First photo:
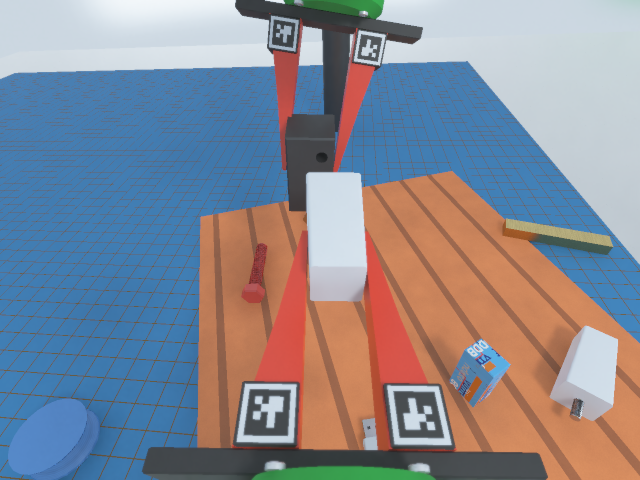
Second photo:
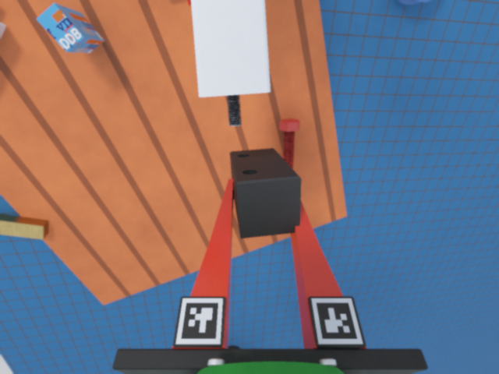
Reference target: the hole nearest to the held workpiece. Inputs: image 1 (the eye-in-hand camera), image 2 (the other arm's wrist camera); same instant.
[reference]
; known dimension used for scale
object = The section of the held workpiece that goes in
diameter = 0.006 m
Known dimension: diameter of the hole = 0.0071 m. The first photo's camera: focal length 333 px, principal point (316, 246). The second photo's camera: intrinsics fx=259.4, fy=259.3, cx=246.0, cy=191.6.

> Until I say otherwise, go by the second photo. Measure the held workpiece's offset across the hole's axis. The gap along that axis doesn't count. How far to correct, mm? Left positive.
-5.3 mm
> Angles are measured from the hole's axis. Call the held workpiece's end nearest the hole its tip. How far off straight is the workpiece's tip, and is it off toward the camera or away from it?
3.8°, away from the camera
